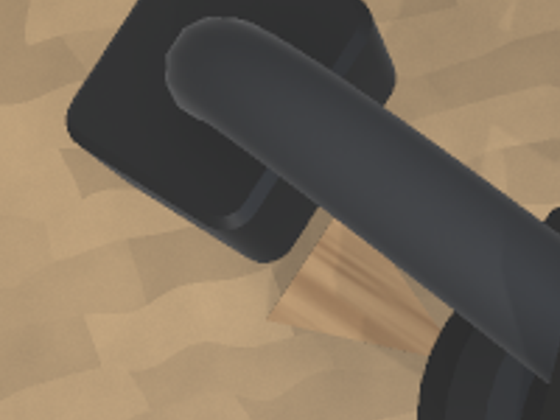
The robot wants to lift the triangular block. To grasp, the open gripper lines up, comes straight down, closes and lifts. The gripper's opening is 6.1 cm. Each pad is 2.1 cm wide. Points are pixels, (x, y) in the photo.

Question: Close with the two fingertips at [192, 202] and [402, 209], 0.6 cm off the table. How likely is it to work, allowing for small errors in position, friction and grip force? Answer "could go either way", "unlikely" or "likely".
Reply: could go either way
